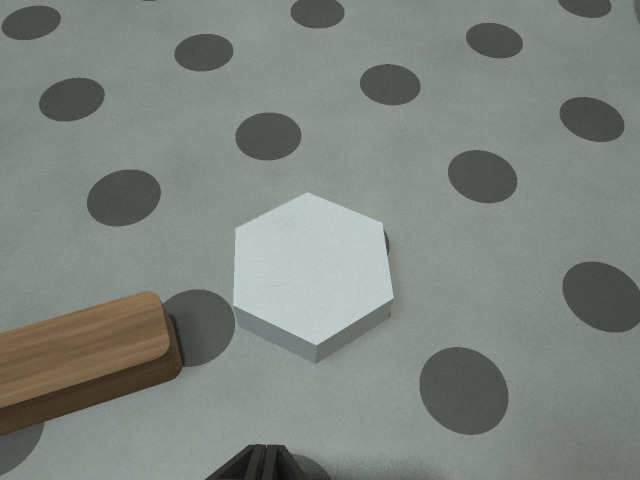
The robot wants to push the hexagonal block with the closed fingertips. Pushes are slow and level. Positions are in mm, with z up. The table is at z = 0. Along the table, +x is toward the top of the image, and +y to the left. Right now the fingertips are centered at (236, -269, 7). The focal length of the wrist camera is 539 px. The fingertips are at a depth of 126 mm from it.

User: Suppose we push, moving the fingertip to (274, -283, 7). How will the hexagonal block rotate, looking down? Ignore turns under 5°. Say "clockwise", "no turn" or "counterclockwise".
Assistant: counterclockwise
